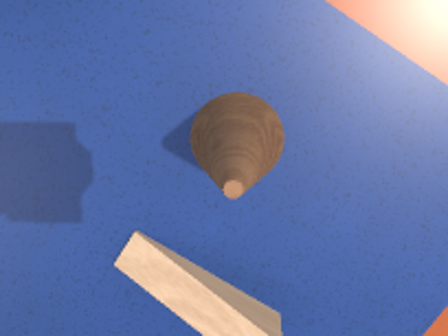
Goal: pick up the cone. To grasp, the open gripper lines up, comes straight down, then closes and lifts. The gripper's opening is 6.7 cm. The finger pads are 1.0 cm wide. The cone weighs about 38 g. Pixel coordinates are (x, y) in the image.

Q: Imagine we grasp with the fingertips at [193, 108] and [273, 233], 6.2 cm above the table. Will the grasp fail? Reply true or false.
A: false
